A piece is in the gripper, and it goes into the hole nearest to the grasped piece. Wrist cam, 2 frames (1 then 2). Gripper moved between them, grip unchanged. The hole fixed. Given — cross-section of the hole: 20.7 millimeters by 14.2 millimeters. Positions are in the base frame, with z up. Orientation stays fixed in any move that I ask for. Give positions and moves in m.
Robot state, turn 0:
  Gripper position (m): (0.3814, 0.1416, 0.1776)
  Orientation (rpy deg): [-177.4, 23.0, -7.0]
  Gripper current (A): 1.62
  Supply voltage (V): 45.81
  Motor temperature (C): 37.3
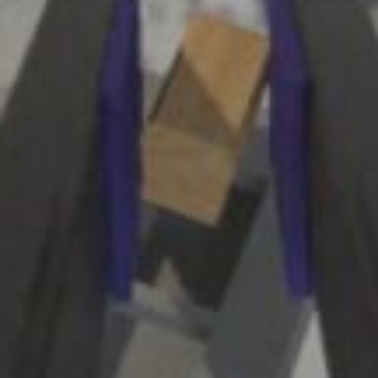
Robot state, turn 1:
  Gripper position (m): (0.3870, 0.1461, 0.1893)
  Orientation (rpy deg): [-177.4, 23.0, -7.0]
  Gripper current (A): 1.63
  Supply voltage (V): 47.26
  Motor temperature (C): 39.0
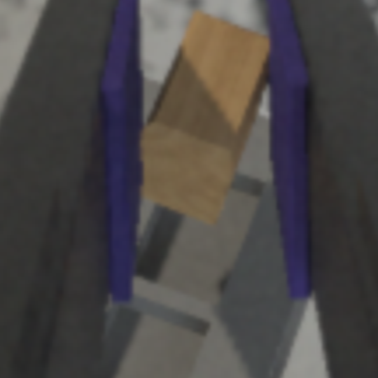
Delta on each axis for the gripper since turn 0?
(0.0056, 0.0045, 0.0117)
